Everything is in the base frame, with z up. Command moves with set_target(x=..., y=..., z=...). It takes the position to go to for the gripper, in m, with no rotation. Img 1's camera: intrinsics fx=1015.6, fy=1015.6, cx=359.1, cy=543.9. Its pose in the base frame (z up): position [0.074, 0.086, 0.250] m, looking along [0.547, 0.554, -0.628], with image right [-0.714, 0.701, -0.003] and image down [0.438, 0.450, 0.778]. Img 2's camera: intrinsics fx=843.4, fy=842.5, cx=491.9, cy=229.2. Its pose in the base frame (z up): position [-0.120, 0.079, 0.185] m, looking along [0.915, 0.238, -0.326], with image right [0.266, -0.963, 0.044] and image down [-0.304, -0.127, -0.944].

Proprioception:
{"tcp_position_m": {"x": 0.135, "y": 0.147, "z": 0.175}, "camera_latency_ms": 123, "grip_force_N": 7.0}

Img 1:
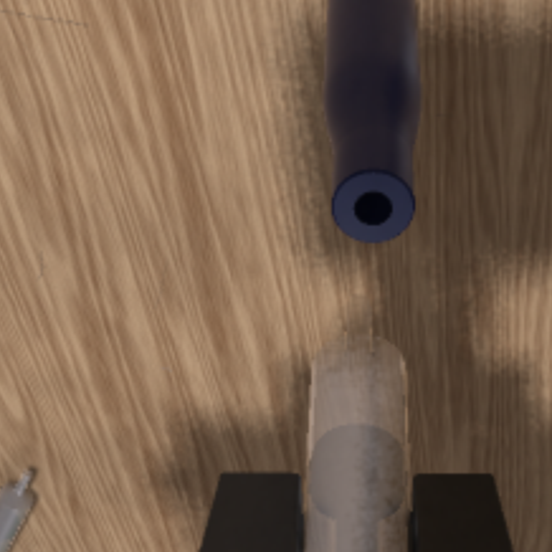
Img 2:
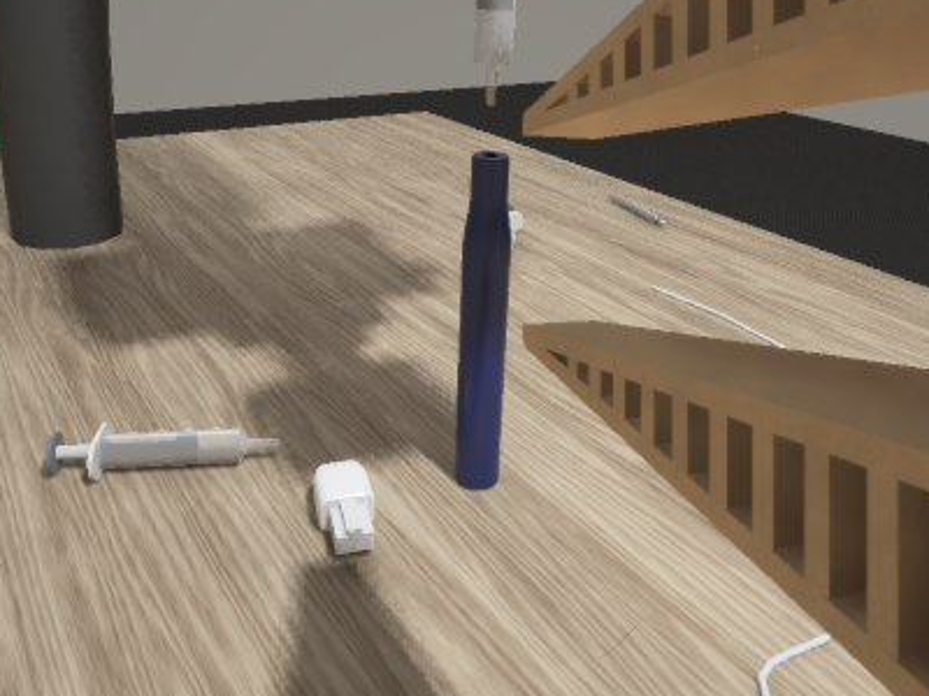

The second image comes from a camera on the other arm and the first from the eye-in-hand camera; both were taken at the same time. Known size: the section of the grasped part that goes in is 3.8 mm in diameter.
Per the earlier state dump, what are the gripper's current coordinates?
{"x": 0.135, "y": 0.147, "z": 0.175}
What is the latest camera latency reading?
123 ms
